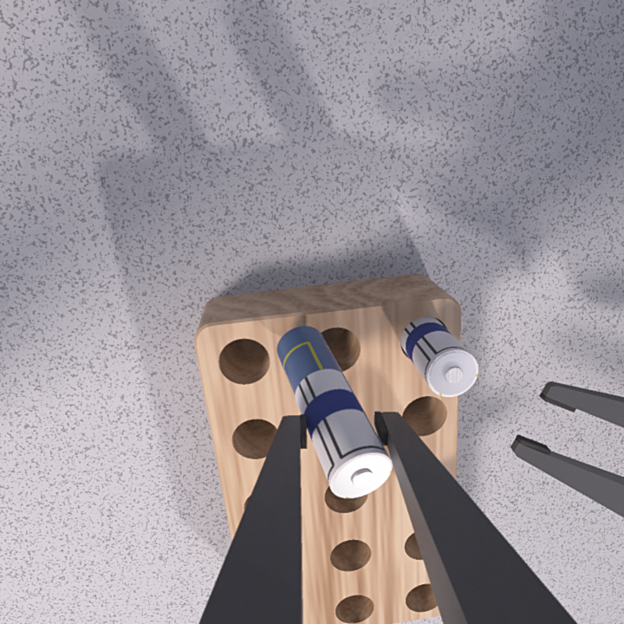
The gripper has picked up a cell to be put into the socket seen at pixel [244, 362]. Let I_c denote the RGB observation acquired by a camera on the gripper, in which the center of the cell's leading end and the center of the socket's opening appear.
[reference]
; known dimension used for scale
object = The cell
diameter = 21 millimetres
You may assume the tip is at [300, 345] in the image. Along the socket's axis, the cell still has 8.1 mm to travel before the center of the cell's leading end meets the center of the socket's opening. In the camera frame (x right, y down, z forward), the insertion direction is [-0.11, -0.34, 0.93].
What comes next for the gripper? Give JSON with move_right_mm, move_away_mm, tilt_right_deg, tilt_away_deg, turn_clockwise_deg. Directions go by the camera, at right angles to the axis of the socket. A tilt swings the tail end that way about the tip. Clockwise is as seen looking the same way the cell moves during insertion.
{"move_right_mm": -24.9, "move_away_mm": 9.9, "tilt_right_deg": -11, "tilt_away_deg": -14, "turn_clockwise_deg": 0}

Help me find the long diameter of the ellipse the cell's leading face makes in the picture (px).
48 px

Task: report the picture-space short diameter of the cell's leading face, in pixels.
37 px

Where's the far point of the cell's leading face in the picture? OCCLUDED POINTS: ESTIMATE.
[299, 364]

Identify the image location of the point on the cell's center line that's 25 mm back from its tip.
[318, 383]

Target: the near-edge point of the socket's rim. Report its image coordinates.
[242, 338]

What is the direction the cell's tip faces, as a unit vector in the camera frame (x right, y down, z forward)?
[-0.30, -0.53, 0.79]

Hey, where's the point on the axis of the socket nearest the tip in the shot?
[243, 370]

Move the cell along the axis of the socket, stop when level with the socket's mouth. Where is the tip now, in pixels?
[298, 338]
